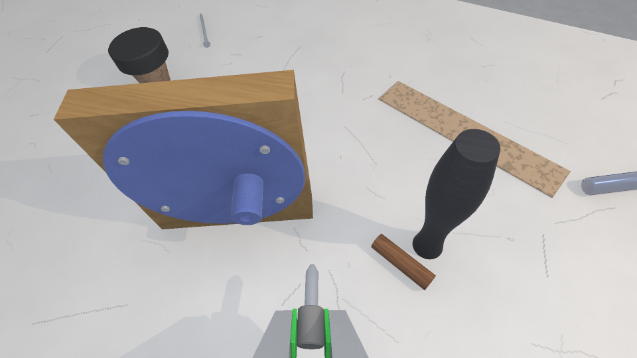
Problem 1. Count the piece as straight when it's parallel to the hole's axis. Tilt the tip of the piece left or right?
Left
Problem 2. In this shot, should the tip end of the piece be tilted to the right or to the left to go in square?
It should be tilted to the left.
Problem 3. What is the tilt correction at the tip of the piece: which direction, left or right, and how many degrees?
Left, 4°
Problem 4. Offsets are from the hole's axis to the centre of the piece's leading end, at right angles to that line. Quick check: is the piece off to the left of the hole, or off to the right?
It's off to the right.
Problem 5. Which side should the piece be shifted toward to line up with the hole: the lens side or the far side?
the lens side
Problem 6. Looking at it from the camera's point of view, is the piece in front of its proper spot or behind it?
behind
